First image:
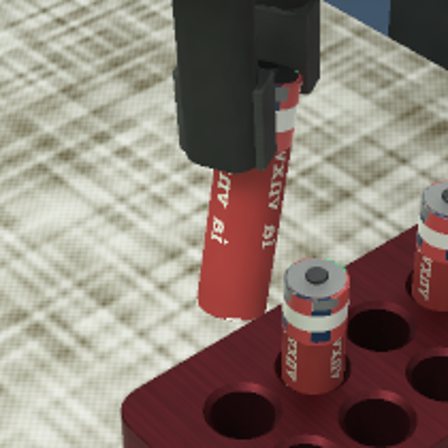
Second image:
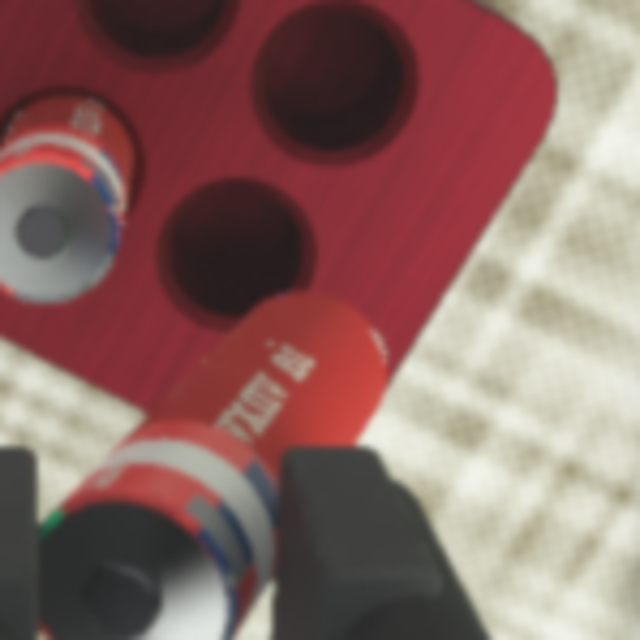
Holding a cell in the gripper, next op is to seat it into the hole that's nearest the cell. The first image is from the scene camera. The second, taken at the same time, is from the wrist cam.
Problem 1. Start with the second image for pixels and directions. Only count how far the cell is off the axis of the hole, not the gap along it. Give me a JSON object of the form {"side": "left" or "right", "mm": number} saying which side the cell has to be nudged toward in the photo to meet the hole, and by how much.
{"side": "left", "mm": 6}
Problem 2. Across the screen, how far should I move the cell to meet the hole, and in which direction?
6 mm to the left
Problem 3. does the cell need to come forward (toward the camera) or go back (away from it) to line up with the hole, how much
forward, 1 mm
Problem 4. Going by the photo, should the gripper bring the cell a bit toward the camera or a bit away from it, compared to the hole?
A bit toward the camera, 1 mm.
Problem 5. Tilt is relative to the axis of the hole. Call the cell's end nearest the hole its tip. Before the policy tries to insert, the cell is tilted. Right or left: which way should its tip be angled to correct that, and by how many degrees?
Left, 15.9 degrees
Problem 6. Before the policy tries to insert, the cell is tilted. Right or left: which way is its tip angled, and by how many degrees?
Right, 15.9 degrees
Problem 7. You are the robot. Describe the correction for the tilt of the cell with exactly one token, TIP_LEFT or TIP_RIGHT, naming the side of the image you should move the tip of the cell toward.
TIP_LEFT
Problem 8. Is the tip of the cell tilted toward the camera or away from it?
away
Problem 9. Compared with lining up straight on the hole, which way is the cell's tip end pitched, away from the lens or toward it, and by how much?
Away from the lens, 4.0°
